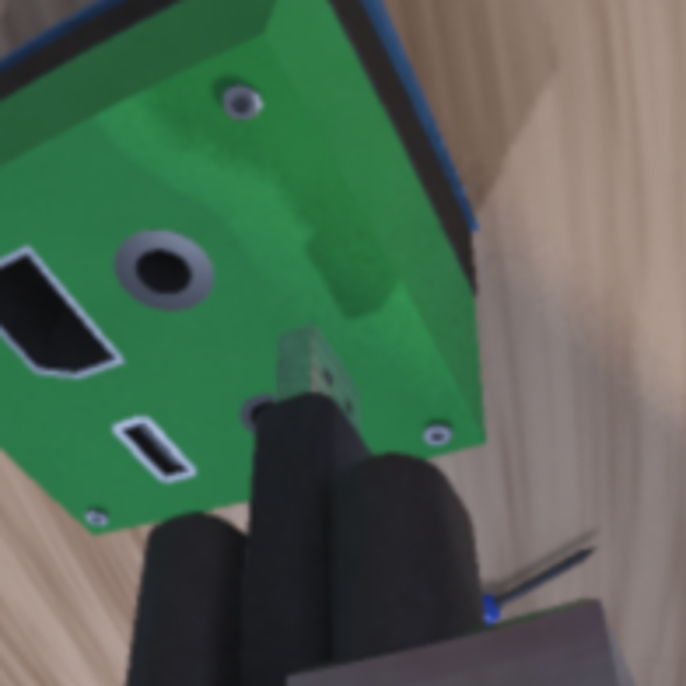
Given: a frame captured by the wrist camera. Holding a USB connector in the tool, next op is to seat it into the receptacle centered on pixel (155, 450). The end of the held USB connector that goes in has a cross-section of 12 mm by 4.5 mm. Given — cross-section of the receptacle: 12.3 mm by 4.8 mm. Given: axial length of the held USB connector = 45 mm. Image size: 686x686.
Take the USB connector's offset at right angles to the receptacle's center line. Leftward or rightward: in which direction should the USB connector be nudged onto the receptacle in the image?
Leftward
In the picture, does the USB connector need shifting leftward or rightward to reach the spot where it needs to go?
It needs shifting leftward.
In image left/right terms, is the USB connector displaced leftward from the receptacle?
No
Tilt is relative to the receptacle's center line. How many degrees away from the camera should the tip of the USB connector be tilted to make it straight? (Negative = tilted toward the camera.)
-2°
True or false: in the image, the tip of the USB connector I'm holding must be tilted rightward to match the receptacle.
True
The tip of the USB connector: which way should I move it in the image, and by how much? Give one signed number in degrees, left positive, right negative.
-4°
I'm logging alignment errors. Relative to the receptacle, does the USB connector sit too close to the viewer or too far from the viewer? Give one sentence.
It sits too close to the viewer.
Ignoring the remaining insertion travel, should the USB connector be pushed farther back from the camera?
Yes.
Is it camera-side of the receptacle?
Yes.
